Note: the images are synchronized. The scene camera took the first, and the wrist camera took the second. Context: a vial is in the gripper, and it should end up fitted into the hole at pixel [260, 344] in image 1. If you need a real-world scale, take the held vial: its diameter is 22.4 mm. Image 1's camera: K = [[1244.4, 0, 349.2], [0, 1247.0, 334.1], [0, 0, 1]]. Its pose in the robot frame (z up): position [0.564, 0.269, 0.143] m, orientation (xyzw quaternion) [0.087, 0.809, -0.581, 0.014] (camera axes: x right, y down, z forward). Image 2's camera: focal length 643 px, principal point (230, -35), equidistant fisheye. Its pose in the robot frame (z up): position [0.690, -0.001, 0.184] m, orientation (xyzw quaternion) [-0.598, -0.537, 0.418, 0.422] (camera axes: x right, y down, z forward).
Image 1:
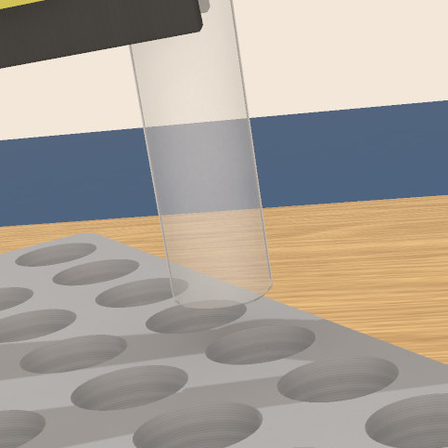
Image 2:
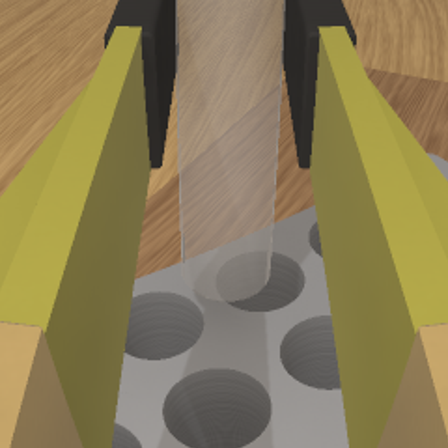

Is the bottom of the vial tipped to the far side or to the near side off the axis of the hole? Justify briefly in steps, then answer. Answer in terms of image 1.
Bottom at (223, 293)
50 mm back along its center line: (188, 69)
If it were straight, that would be at (186, 67)
The difference has a component of 1.6 px to the near side
At about 0.52 px/mm, that's 1.6 / 0.52 = 3.1 mm
Its tail end leans asin(3.1 / 50) = 4° that way, so its bottom points to the far side
=> far side

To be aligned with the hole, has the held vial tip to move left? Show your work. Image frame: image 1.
Bottom at (223, 293), hole at (260, 344)
Gap along the axis ≈ 9.9 mm
Pushed straight in, it lands at (230, 335)
Its miss has a component of 28.2 px left
Scale that way ≈ 4.52 px/mm
Offset = 28.2 / 4.52 = 6.2 mm
=> no

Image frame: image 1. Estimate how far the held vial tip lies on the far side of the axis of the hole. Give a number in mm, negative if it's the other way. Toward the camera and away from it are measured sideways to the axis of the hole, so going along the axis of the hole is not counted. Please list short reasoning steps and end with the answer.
Image 1: bottom at (223, 293), hole at (260, 344)
Image 2: bottom at (225, 273), hole at (260, 280)
Let g be the gap along the axis, d the offset away from image 1's camera, and s the offset to the right in image 1
s ≈ -6.2 mm
In image 1 it looks 12.4 mm out along the axis: 0.95 g + 0.32 d = 12.4
In image 2 it looks -8.7 mm across the axis (right is positive): -1.0 d - 0.09 s = -8.7
Solving: g = 9.9 mm, d = 9.3 mm
=> 9.3
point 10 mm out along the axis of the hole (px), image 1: (253, 300)
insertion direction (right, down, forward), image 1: [0.12, 0.94, 0.32]
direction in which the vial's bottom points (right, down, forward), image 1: [0.11, 0.92, 0.38]
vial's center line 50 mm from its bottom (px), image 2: (228, 106)
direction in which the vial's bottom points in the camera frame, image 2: [-0.01, 0.96, 0.28]
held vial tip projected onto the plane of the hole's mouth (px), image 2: (227, 299)
